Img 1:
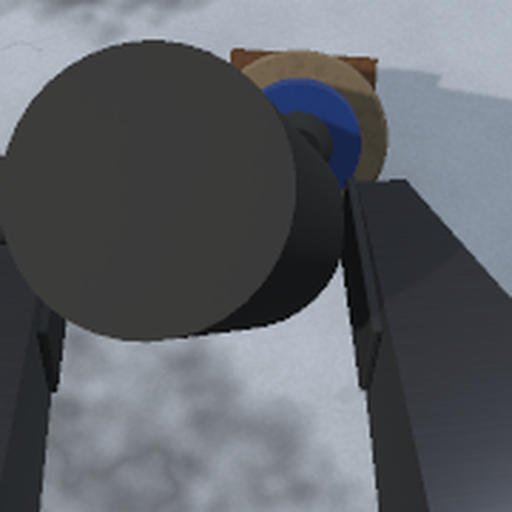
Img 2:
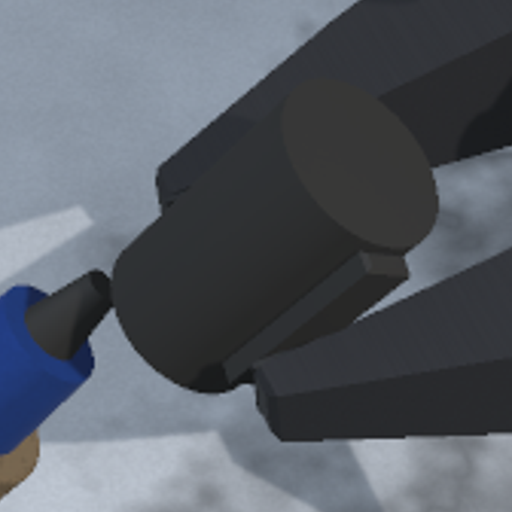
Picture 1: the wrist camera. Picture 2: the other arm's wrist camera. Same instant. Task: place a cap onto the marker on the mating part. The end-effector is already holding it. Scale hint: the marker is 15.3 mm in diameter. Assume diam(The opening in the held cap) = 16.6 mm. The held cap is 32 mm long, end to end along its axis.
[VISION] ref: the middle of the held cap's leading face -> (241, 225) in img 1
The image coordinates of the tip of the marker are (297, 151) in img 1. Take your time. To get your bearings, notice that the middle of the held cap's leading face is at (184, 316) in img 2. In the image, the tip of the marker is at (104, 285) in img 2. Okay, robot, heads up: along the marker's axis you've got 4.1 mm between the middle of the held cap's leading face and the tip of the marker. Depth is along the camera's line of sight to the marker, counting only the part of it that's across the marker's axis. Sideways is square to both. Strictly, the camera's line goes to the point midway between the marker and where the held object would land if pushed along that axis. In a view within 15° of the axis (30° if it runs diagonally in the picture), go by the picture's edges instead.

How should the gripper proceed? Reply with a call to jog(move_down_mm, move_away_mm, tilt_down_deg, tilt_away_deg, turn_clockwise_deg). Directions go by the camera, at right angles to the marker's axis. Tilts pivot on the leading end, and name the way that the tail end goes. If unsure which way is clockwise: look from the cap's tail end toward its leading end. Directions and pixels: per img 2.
jog(-8.4, -2.1, 1, 15, 0)
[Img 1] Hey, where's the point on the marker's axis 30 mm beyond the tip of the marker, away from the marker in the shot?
(296, 180)
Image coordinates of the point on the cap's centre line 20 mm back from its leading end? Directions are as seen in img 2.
(292, 222)
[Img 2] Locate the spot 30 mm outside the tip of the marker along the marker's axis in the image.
(295, 118)
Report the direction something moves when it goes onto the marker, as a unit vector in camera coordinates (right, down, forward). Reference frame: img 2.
[-0.66, 0.53, 0.53]
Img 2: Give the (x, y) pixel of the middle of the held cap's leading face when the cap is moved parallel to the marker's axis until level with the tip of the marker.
(159, 337)
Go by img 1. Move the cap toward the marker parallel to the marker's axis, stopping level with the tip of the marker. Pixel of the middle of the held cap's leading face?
(244, 220)
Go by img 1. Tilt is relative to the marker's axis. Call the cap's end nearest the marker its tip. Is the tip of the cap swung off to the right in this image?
Yes.
